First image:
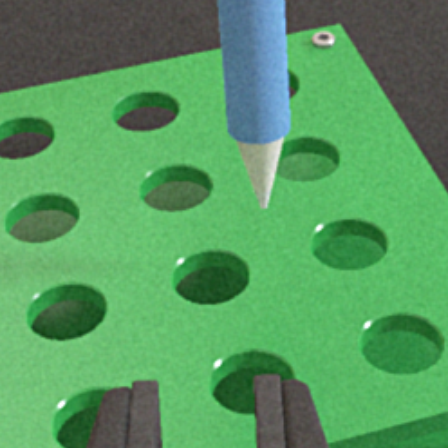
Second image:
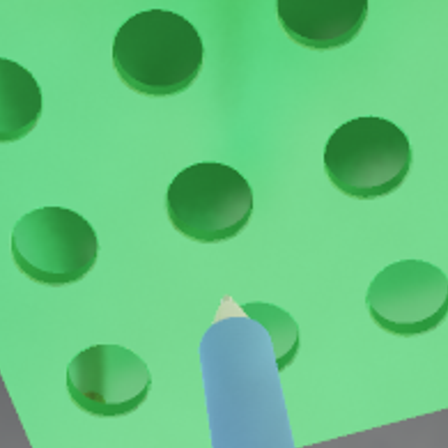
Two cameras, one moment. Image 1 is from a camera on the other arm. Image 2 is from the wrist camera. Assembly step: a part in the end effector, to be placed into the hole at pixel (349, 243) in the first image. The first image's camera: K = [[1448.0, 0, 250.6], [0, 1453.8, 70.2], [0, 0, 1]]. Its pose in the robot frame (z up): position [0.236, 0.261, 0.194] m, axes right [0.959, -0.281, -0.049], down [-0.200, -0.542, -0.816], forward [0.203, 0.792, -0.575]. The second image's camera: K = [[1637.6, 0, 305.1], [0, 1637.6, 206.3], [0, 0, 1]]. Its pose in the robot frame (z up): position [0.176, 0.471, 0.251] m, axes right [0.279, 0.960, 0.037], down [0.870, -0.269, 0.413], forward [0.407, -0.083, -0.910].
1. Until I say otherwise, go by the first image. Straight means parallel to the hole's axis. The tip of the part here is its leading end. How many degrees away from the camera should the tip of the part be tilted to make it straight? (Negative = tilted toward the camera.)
5°
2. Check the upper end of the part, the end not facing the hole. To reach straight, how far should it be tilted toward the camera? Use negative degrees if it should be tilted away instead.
5°
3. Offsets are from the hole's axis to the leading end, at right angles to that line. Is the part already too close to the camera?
Yes
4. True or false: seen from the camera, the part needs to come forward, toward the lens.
False
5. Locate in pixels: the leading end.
(263, 207)
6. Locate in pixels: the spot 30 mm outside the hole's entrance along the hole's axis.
(347, 102)
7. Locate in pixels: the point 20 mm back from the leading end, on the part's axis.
(257, 102)
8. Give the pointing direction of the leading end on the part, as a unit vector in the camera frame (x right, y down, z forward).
[0.06, 0.86, 0.50]
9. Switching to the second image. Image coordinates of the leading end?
(226, 297)
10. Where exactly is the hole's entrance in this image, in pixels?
(257, 340)
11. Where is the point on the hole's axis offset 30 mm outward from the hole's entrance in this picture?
(259, 445)
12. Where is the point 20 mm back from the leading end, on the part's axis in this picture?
(238, 365)
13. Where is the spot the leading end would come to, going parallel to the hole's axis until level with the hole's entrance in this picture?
(227, 259)
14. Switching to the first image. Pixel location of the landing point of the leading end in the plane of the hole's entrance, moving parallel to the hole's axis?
(266, 264)
